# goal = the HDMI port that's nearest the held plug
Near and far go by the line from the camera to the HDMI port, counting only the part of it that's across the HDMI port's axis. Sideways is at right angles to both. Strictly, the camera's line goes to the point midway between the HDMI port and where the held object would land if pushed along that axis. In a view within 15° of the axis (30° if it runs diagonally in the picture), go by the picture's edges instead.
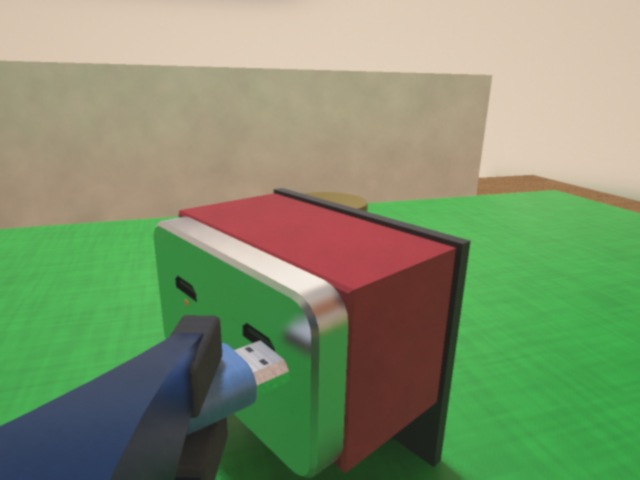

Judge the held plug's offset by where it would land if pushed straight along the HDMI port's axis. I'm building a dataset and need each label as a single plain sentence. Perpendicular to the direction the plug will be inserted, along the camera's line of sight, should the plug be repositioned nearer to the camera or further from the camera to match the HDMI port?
It should be repositioned further from the camera.
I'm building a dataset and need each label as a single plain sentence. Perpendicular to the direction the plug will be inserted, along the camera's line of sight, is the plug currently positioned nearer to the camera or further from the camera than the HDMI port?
It is positioned nearer to the camera.
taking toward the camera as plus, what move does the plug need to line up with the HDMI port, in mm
-11.1 mm
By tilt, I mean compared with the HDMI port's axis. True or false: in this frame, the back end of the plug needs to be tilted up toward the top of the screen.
False
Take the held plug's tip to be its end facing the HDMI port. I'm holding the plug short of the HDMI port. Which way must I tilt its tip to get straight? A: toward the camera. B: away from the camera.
B
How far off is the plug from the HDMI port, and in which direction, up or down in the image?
5.6 mm down
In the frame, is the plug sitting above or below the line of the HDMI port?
Below
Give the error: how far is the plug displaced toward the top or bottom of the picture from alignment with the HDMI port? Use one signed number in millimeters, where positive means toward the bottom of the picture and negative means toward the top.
+5.6 mm
